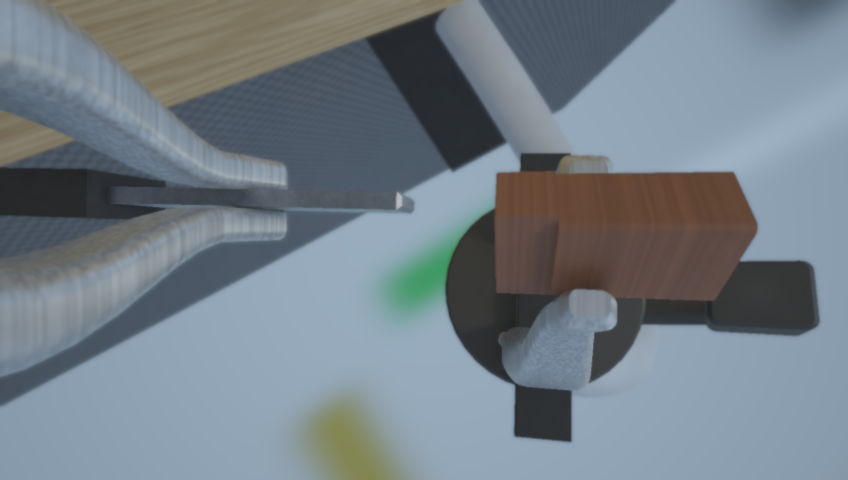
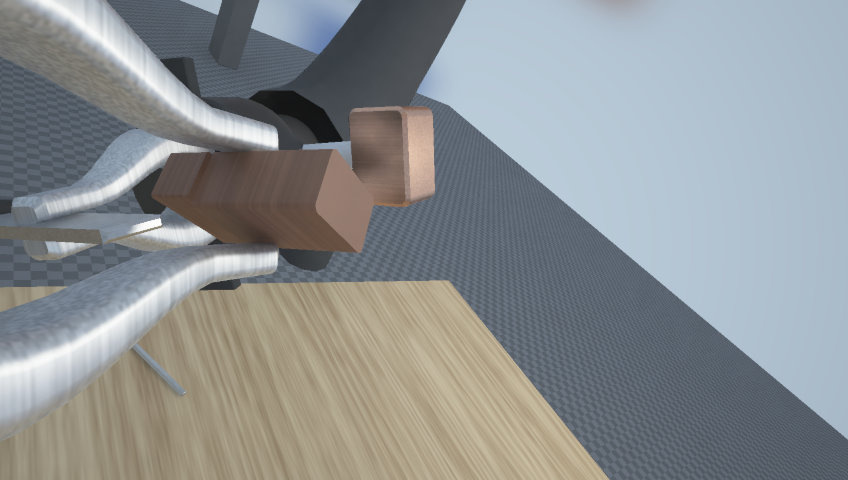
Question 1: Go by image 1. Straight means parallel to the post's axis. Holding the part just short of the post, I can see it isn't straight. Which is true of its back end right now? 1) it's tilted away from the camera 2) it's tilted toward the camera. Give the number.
2
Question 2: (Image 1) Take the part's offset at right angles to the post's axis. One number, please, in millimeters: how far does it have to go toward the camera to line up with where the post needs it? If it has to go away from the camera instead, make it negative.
-4.2 mm
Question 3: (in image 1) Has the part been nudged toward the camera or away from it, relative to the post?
Toward it
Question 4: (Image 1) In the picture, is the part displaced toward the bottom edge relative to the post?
Yes
